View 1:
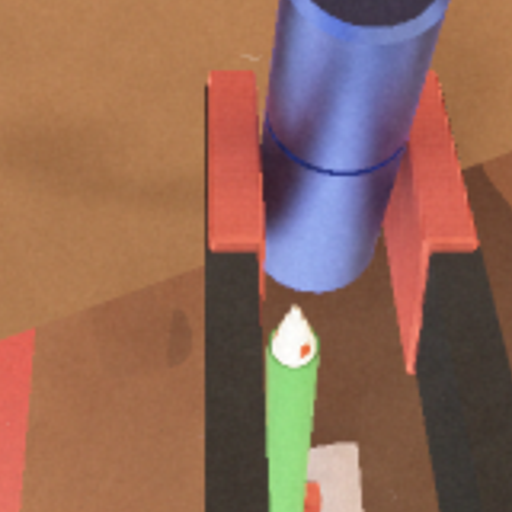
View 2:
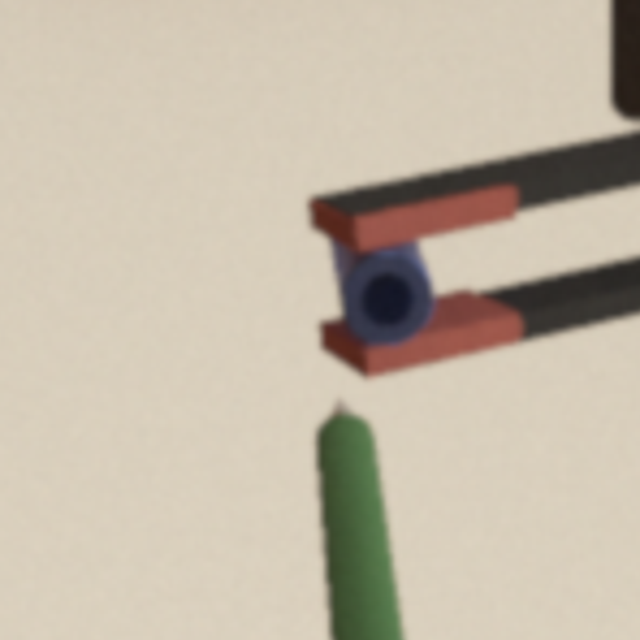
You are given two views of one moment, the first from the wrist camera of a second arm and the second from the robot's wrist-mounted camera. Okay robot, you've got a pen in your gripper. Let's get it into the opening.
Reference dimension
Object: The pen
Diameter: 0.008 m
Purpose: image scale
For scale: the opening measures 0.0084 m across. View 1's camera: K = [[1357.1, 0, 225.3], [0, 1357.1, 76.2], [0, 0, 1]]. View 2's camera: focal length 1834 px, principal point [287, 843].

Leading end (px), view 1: [295, 307]
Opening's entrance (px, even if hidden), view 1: [312, 235]
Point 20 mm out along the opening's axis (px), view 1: [296, 306]
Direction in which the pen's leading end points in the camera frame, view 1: [-0.02, -0.55, -0.83]
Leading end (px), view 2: [340, 401]
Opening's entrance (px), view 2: [387, 300]
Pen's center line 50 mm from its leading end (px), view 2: [358, 564]
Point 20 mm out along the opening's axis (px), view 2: [396, 336]
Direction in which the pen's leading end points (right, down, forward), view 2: [-0.02, -0.57, 0.82]
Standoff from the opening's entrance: 41 mm
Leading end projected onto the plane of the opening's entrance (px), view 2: [328, 319]
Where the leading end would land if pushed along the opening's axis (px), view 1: [325, 166]
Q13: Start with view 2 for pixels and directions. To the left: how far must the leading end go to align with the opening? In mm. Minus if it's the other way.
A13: -10
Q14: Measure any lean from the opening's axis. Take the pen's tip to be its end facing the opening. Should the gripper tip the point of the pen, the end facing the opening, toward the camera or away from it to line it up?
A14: Away from it
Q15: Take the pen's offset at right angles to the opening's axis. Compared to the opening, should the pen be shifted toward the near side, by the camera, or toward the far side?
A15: Toward the near side, 1 mm.
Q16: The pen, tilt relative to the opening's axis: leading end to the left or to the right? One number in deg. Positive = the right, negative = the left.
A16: +1
